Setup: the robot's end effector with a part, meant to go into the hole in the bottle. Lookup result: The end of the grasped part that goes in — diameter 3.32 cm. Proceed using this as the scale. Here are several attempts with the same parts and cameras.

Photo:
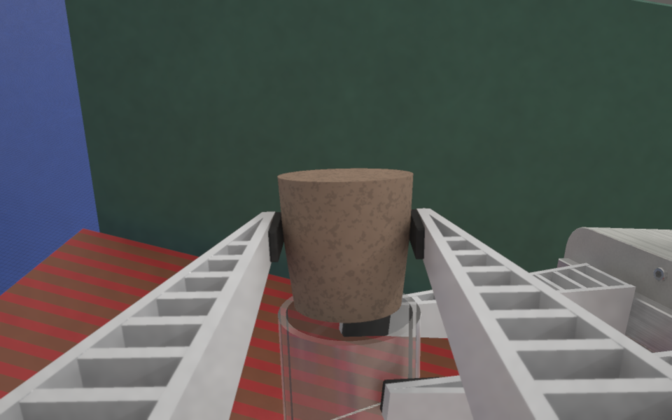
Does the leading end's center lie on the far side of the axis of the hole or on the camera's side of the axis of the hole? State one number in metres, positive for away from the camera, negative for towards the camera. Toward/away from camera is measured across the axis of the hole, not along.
0.002
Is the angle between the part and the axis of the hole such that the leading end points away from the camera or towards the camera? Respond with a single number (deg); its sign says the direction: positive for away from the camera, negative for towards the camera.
-4

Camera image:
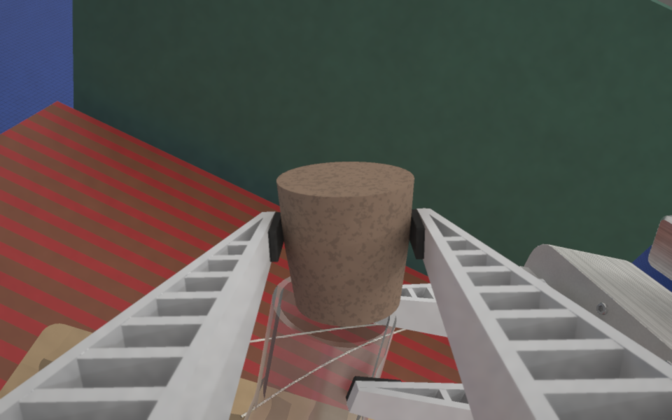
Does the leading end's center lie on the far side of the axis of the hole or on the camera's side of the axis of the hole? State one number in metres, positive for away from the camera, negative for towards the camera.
-0.009
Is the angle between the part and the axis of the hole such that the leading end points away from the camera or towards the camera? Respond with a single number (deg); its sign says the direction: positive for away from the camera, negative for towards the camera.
-4

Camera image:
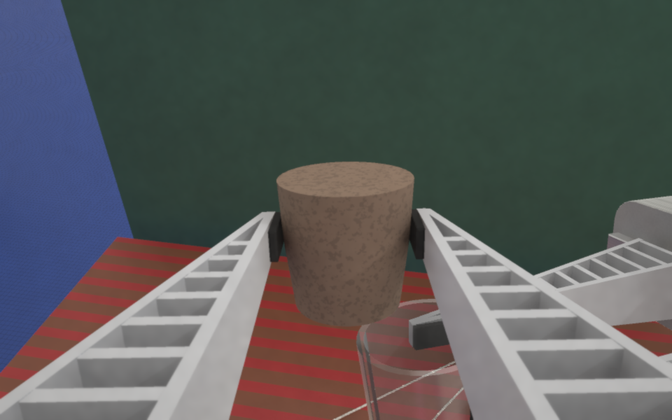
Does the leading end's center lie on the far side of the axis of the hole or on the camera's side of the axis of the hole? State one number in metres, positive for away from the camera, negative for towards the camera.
0.003
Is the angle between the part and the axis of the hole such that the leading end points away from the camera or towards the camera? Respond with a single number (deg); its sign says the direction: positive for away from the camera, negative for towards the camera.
0

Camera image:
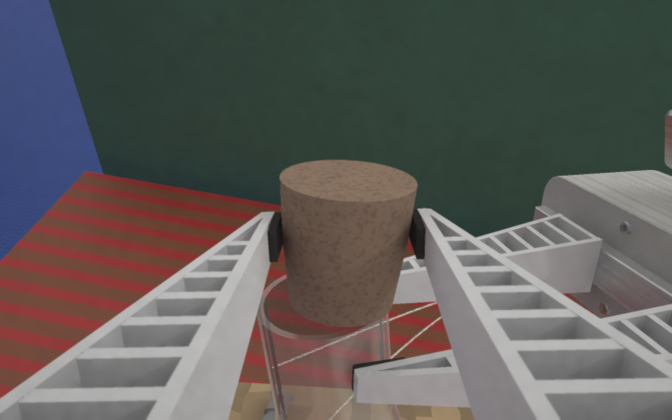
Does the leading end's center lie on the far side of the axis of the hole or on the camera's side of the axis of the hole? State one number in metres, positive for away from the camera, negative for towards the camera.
-0.005
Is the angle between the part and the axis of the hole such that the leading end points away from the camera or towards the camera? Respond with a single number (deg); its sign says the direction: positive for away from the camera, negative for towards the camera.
-3

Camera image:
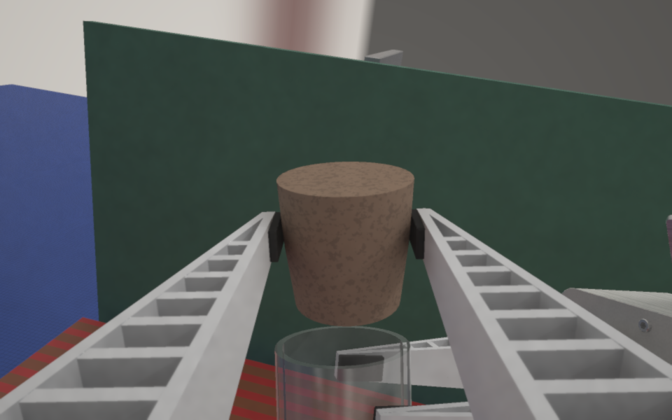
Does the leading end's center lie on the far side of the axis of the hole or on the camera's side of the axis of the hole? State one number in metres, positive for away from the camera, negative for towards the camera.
-0.002
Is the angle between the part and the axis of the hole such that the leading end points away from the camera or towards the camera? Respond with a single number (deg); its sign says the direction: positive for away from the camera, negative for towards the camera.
16

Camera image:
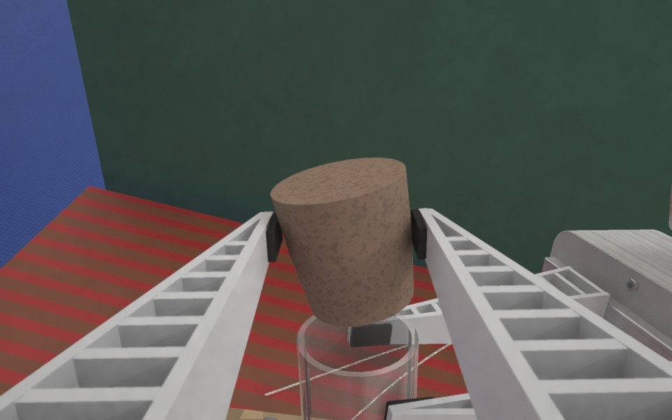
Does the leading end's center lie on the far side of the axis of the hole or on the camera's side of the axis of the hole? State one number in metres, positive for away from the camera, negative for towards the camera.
-0.011
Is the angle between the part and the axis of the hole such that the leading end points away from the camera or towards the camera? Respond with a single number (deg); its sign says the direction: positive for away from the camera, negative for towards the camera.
-1

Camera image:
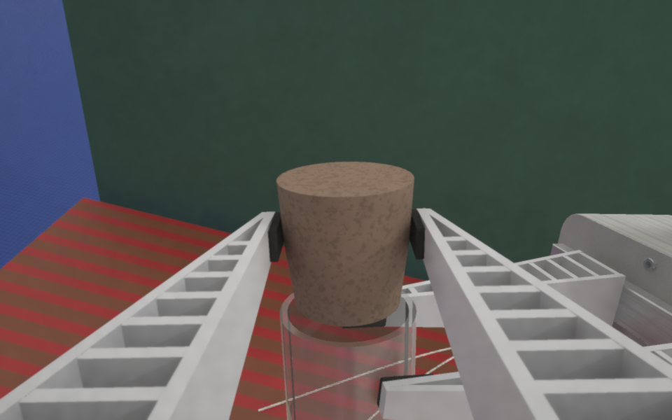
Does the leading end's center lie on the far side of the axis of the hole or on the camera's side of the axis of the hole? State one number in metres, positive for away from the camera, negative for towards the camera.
0.000
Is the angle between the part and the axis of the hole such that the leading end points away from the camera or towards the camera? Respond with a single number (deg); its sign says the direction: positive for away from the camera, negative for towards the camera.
0

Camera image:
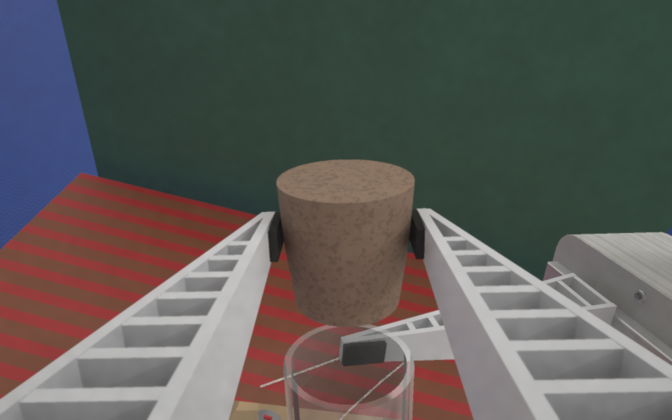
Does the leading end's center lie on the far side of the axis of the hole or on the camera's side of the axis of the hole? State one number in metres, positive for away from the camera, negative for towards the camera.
0.002
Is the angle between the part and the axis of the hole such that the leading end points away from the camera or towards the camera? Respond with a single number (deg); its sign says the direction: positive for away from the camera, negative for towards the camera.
-2
